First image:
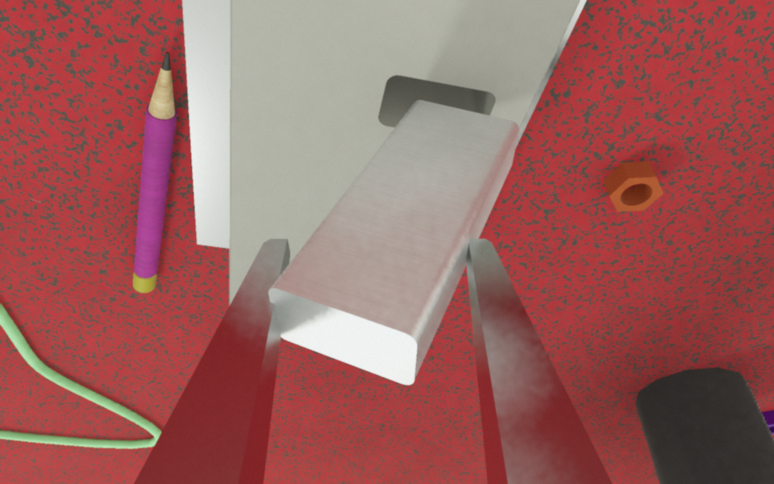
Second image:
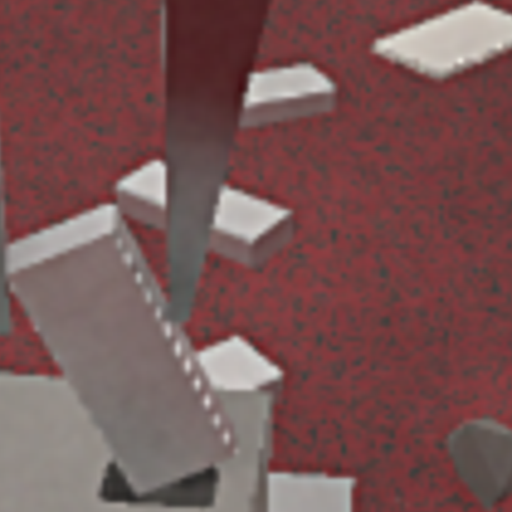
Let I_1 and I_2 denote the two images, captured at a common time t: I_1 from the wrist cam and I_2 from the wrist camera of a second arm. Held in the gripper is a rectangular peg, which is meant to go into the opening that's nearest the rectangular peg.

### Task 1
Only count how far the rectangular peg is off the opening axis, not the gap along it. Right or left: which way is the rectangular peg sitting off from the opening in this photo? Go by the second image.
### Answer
right
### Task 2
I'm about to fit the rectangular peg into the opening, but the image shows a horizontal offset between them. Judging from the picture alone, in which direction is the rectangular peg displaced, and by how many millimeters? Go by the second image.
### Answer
Right, 5.0 mm.
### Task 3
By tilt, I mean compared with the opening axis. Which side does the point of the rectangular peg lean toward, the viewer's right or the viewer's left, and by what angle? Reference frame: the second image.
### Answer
The viewer's right, 23°
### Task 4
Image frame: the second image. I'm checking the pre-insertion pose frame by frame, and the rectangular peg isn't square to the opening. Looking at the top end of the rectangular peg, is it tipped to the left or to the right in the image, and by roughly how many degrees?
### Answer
To the left, about 23°
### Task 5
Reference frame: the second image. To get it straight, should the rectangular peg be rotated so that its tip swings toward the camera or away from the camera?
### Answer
Away from the camera
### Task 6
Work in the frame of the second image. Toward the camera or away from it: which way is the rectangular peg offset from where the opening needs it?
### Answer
Toward
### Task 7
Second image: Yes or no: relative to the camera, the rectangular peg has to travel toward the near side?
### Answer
No
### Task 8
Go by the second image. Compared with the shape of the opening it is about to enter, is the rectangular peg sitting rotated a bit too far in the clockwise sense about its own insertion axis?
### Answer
No
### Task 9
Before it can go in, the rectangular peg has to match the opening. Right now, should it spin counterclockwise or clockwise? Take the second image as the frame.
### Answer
clockwise
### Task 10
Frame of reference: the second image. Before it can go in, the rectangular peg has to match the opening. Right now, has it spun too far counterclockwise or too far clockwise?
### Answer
counterclockwise
